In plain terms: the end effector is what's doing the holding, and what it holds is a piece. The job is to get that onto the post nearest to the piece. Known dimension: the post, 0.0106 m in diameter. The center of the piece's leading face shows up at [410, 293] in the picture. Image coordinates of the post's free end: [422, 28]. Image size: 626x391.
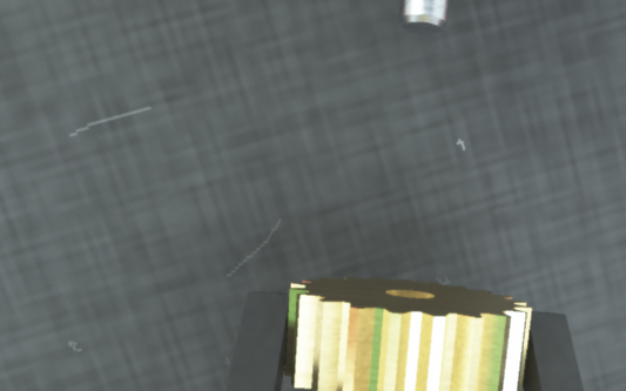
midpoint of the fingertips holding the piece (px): [407, 311]
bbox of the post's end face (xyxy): [403, 21, 441, 34]
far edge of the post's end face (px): [421, 34]
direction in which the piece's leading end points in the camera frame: [0.09, -0.99, -0.14]
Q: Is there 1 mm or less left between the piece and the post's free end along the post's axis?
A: no
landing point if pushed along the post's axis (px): [435, 26]
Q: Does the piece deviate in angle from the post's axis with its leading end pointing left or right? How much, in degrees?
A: left, 0.2°
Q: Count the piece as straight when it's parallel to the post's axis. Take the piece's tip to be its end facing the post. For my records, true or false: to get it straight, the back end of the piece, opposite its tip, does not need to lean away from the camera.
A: True
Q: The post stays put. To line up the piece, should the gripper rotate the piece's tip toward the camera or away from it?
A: Rotate the tip 1.7° away from the camera.
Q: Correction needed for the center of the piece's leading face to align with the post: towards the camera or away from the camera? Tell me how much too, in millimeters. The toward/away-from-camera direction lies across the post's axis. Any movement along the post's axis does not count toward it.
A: away, 2.2 mm
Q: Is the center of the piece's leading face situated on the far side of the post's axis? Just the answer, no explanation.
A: no
